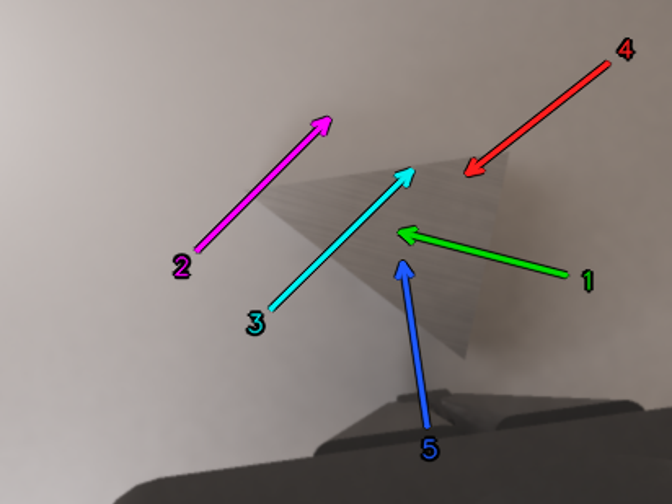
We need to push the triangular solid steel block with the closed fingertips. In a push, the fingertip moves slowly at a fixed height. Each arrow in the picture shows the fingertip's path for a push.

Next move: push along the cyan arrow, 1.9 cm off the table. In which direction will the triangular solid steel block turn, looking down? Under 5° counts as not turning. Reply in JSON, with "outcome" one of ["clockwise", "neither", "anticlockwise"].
{"outcome": "clockwise"}
